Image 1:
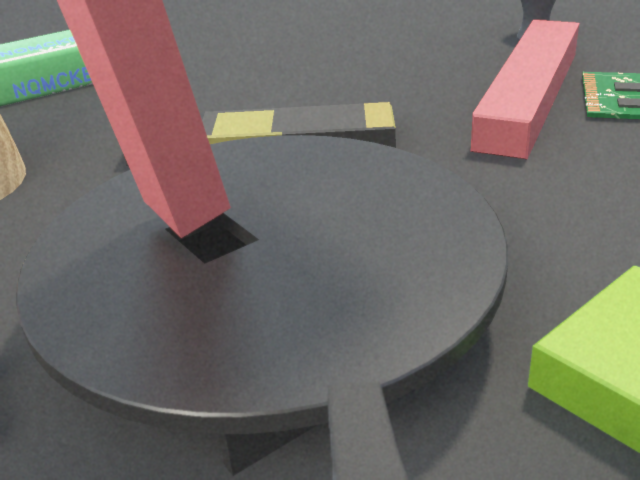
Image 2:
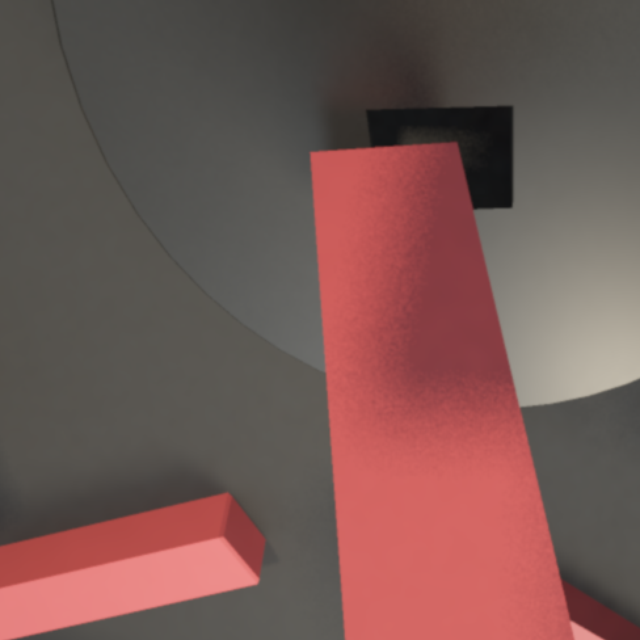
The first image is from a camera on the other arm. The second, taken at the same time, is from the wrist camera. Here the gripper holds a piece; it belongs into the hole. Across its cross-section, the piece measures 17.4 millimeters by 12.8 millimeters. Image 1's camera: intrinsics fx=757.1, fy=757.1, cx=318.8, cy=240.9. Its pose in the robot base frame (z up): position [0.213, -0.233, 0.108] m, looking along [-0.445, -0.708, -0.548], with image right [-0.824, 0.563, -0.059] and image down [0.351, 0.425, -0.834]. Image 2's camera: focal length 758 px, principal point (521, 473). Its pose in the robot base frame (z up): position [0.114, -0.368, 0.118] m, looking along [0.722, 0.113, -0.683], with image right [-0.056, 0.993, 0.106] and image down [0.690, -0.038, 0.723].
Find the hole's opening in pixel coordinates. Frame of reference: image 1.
(211, 234)

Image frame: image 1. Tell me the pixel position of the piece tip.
(187, 206)

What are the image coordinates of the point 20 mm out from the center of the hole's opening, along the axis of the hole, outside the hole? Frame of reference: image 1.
(197, 152)

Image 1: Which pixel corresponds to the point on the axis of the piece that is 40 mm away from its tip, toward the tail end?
(126, 48)

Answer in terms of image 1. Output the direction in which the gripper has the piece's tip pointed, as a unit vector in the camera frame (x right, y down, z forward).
[0.16, 0.71, 0.69]

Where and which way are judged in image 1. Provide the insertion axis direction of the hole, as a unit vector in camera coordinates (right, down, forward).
[0.06, 0.83, 0.55]

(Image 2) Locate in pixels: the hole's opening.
(443, 161)

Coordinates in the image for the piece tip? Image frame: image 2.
(389, 189)

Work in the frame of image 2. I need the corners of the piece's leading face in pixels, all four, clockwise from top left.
(316, 153), (451, 144), (453, 220), (332, 230)

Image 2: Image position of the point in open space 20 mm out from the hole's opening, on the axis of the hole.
(449, 240)

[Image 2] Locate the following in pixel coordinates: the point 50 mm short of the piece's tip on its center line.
(442, 533)

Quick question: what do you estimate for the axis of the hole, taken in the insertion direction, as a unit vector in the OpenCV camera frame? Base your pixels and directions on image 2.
[-0.11, -0.72, 0.68]

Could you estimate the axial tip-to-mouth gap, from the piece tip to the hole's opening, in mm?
4.5 mm

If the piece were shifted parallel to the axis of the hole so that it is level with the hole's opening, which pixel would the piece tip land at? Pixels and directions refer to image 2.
(389, 173)

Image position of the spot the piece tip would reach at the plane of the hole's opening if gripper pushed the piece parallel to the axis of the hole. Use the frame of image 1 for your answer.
(190, 223)

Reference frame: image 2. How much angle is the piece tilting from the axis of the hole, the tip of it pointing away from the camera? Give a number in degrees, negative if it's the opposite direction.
-11

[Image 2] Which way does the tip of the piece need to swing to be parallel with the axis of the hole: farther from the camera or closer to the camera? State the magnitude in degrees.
Farther, 11 degrees

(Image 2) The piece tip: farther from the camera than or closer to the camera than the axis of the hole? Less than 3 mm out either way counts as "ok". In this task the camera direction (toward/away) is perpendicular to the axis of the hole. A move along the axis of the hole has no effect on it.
ok

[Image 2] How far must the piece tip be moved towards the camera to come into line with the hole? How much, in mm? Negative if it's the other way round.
1.7

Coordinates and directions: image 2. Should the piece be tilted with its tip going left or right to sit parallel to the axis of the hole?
Right

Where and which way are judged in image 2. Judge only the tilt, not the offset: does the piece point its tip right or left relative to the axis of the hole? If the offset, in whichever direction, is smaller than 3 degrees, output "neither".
Left

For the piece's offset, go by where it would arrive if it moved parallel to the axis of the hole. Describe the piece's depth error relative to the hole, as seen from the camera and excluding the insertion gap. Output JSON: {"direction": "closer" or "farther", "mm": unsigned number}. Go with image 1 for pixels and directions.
{"direction": "farther", "mm": 6.0}

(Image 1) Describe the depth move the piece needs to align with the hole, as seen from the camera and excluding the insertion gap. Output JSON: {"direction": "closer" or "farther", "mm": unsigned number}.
{"direction": "closer", "mm": 6.0}
